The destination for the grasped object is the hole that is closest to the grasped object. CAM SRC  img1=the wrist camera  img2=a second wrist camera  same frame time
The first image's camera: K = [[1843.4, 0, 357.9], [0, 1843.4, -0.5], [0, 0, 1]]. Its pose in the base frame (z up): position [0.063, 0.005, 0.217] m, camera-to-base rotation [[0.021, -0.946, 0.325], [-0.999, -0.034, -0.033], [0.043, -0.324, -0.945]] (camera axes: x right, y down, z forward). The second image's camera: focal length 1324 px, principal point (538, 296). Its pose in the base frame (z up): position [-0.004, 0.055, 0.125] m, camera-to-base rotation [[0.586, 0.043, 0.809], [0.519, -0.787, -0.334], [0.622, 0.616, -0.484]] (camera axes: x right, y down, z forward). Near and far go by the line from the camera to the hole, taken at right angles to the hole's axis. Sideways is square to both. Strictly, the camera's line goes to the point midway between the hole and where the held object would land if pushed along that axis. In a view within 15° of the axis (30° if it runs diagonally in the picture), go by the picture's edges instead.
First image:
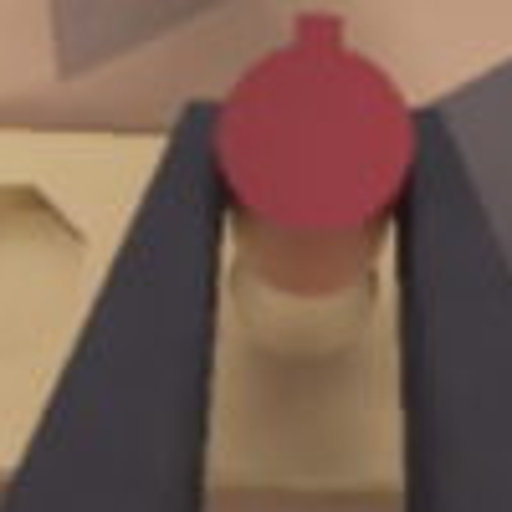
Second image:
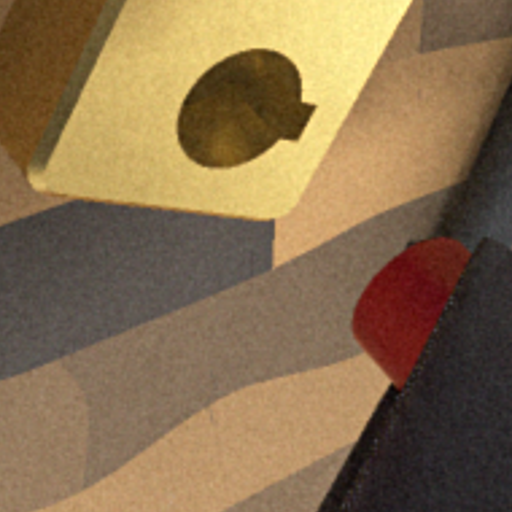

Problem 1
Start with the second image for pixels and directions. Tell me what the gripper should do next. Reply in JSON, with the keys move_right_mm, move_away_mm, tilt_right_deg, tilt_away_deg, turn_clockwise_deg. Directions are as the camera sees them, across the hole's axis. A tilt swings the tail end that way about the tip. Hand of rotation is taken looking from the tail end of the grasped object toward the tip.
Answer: {"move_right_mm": 0.2, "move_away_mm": 0.4, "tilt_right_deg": 0, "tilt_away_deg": 0, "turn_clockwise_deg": 0}
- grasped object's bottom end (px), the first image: (309, 217)
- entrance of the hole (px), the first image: (303, 281)
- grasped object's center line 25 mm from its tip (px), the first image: (314, 149)
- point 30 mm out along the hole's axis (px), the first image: (308, 224)
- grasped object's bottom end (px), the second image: (412, 295)
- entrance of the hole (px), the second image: (241, 110)
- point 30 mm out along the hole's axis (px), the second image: (387, 266)
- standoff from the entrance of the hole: 35.0 mm
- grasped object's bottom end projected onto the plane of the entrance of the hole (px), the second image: (238, 109)
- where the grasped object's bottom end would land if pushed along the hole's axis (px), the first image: (303, 285)

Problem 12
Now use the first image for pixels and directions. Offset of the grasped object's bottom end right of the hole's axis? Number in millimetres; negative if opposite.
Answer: 0.0

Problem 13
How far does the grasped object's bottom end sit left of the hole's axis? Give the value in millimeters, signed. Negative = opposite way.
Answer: 0.0

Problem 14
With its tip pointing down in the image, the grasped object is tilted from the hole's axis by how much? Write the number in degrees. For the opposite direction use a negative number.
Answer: 0
